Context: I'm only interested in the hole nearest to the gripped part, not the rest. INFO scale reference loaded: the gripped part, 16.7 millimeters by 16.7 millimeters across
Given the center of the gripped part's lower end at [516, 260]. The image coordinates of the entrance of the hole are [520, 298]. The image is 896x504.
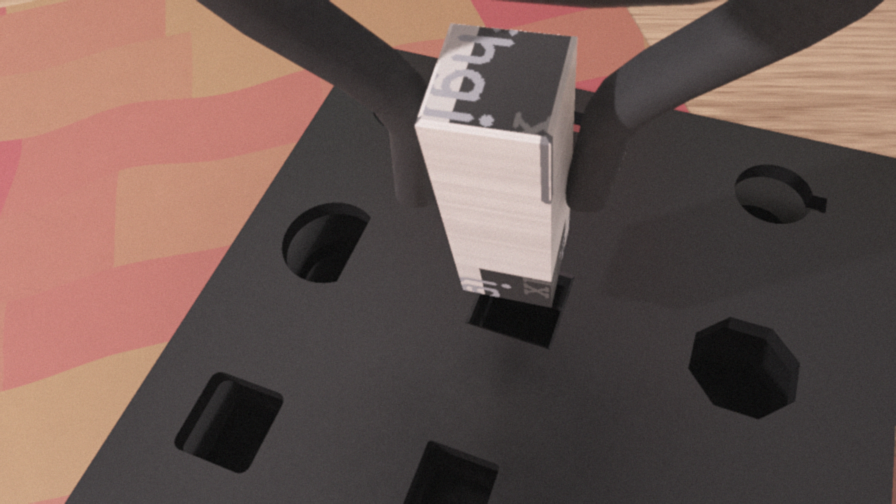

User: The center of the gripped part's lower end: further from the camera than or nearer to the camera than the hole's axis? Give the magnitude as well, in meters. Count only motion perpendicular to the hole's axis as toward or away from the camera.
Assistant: 0.0043 m nearer
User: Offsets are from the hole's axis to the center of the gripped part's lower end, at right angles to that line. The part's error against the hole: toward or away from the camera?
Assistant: Toward
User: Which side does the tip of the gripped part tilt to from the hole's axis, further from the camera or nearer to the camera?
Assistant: Further
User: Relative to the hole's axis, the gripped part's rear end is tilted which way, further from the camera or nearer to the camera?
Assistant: Nearer
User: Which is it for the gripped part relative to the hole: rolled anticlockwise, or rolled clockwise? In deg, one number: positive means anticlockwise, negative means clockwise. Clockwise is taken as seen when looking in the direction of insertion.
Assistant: +5
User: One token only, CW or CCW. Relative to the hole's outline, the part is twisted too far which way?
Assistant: CCW
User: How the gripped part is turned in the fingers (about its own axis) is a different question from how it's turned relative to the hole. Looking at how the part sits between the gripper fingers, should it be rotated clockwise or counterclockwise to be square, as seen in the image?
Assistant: Counterclockwise
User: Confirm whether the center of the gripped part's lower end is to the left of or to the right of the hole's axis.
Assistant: Left
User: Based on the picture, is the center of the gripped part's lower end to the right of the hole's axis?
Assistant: No
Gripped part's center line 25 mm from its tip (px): [509, 192]
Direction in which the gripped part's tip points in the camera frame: [0.14, 0.44, 0.89]
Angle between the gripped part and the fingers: 9°
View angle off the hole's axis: 29°
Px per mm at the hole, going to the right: 4.5
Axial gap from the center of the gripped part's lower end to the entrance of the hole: 0.0231 m
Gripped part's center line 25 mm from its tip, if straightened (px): [520, 177]
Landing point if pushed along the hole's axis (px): [514, 315]
